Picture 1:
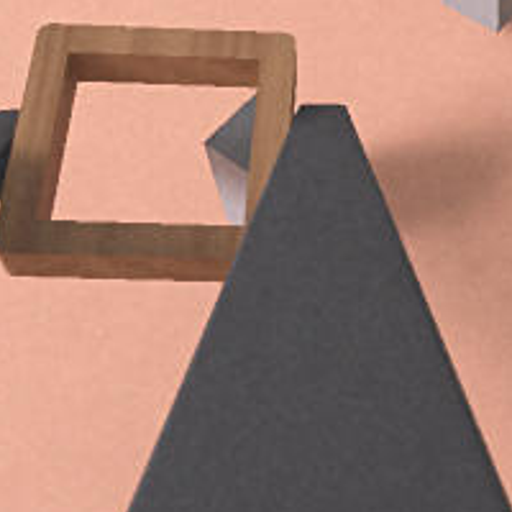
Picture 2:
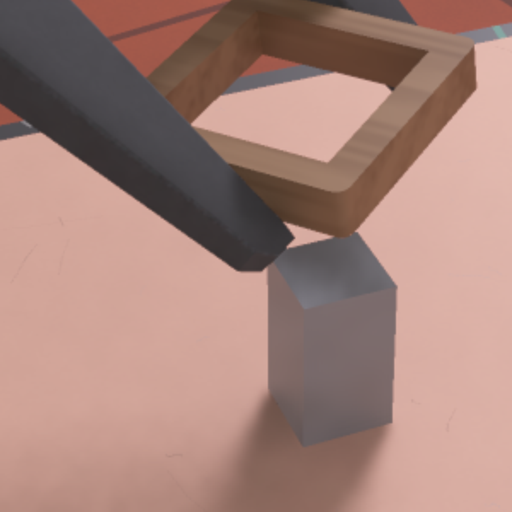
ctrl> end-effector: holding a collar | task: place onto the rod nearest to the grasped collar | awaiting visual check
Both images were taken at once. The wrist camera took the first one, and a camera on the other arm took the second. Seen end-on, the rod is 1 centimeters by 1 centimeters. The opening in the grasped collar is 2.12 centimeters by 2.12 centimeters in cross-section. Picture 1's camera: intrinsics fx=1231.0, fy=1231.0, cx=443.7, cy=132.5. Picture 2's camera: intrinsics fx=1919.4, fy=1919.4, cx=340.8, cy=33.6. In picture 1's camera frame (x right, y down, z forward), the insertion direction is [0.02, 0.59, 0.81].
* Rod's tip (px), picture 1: [261, 135]
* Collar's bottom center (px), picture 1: [159, 163]
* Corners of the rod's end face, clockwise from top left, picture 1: [203, 142], [258, 90], [319, 128], [264, 183]
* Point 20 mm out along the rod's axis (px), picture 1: [235, 27]
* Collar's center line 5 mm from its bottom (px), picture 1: [153, 139]
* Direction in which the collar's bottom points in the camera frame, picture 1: [-0.07, 0.54, 0.84]
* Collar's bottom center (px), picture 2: [295, 127]
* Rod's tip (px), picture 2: [331, 269]
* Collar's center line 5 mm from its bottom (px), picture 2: [290, 87]
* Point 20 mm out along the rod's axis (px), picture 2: [334, 99]
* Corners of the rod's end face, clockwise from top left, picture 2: [267, 252], [357, 231], [397, 286], [304, 309]
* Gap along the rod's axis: 8.6 mm
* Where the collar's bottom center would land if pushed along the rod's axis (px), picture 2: [295, 195]
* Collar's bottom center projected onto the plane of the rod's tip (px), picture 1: [174, 204]
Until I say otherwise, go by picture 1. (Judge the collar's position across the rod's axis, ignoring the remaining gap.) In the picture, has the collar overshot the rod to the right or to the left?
It has overshot to the left.
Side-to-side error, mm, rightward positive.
-12.0 mm
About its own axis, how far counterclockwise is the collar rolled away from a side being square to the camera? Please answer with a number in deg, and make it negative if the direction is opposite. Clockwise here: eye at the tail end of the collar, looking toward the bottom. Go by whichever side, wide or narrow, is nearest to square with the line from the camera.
-18
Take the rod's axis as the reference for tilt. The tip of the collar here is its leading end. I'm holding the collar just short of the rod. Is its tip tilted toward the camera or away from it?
Away from the camera.
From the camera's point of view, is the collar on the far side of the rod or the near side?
The near side
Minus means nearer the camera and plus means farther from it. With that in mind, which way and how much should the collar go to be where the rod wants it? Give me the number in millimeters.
+6.2 mm
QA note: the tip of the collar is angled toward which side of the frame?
Left
